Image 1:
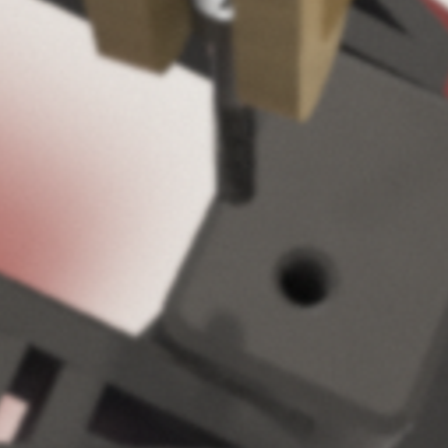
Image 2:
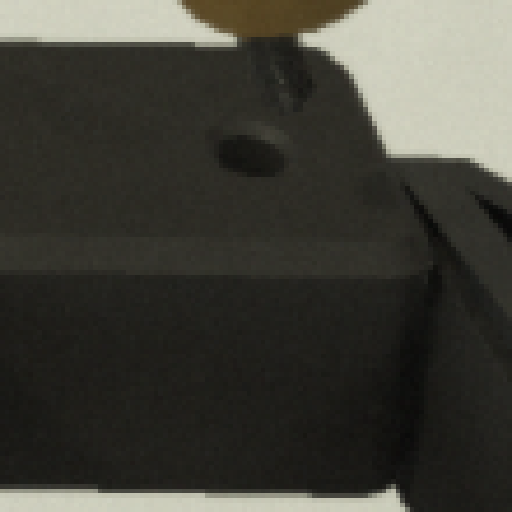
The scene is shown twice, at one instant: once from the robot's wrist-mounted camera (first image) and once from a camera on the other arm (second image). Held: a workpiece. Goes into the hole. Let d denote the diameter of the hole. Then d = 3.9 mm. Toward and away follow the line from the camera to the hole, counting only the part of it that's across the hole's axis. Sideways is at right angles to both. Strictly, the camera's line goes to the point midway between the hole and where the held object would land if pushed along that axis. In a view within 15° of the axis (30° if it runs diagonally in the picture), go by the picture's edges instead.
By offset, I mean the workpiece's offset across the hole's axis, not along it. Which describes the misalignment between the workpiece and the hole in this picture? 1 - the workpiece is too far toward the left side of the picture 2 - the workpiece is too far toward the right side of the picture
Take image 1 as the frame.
1
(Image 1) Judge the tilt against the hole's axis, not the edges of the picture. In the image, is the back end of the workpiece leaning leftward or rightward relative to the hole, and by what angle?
Leftward, 16°
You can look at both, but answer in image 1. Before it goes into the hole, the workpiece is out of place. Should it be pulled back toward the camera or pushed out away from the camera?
Pulled back
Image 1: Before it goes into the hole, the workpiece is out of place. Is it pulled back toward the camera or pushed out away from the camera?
Pushed out
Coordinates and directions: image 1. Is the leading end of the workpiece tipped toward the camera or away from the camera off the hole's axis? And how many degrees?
Toward, 22°
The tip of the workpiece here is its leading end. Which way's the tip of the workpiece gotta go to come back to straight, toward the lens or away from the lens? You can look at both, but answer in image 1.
Away
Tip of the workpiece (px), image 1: (235,193)
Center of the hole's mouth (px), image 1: (306,279)
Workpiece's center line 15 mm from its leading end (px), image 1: (232,31)
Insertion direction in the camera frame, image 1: [-0.10, 0.41, 0.91]
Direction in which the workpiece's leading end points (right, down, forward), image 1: [0.02, 0.77, 0.63]
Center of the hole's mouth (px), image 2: (251,148)
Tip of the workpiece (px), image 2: (286,90)
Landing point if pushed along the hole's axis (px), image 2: (270,233)
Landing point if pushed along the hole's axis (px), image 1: (221,232)
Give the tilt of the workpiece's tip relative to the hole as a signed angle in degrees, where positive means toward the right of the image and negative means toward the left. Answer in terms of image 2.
+15°
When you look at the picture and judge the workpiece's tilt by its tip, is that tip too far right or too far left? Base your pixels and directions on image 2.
The tip is too far right.
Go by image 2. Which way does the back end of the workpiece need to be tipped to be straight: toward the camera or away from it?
The back end needs to be tipped away from the camera.
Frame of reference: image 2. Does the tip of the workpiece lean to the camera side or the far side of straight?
It leans to the far side, by 23°.
